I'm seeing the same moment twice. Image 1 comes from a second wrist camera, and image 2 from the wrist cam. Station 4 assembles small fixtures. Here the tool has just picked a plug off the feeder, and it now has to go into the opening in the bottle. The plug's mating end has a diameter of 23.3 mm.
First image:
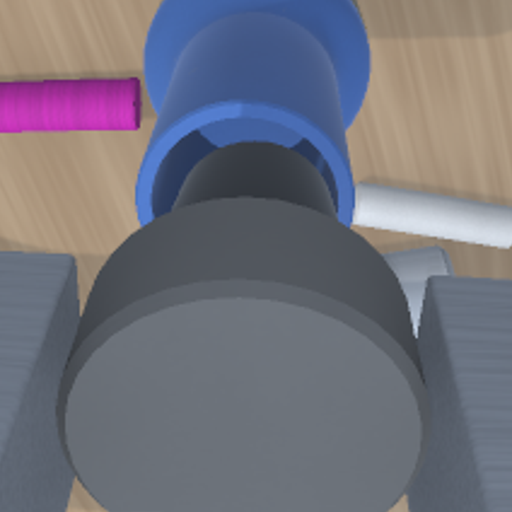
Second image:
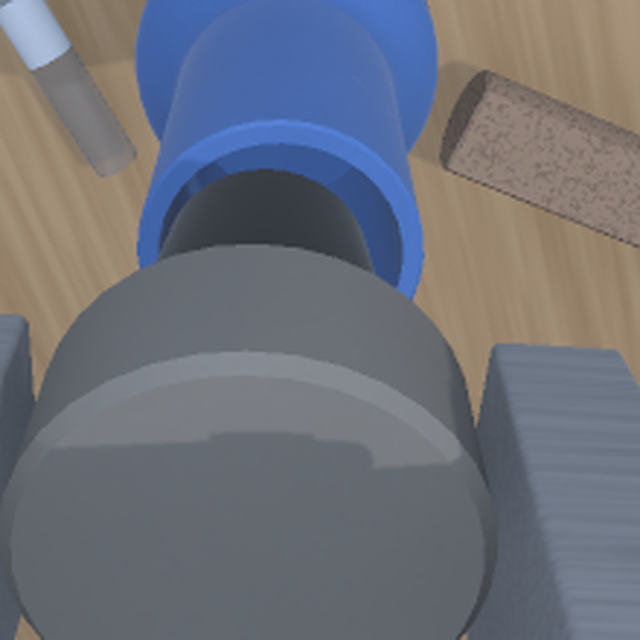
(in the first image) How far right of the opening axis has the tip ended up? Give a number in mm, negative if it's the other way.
+1.4
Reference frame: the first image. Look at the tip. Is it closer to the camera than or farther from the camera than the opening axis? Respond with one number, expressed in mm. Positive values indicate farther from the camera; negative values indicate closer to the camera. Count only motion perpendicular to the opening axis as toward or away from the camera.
+0.2
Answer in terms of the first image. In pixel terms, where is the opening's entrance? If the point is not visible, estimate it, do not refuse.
[244, 204]
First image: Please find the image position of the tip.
[254, 211]
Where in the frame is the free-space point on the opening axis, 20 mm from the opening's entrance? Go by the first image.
[237, 290]
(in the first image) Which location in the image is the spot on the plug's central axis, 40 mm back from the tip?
[243, 425]
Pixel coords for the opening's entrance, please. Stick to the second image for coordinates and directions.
[281, 258]
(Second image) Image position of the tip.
[266, 262]
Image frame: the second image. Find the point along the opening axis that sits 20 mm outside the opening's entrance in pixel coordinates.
[277, 370]
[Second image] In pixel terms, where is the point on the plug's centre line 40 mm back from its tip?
[251, 542]
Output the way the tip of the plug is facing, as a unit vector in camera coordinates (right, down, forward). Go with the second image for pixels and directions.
[-0.02, -0.54, 0.84]
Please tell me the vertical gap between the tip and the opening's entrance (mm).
1.4 mm
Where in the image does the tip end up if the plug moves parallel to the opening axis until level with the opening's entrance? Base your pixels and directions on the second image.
[267, 256]
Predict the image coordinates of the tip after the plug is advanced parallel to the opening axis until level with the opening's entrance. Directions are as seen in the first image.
[255, 206]
